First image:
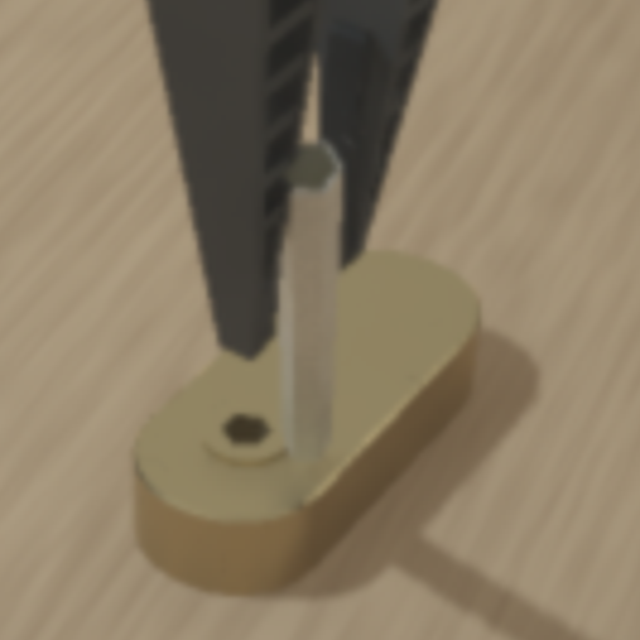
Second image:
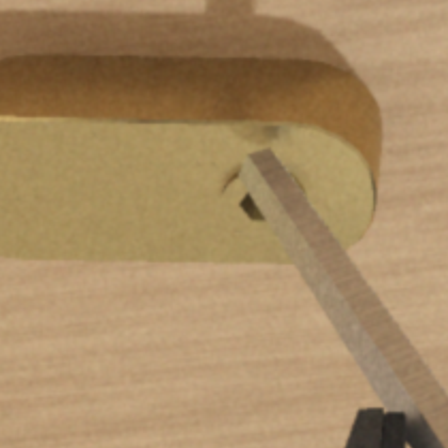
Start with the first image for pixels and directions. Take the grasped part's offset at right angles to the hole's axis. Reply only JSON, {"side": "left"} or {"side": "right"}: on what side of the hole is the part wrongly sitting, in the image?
{"side": "right"}

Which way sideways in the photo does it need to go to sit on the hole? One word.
left

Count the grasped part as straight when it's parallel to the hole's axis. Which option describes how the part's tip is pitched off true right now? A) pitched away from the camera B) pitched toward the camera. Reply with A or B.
A

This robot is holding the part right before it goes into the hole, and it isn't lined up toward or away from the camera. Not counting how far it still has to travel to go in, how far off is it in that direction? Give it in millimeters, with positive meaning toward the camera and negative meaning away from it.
+5.2 mm

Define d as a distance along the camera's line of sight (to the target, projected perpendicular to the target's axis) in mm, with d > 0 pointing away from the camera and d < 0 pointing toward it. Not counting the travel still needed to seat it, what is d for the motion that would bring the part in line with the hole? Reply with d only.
5.2

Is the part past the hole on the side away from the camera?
No
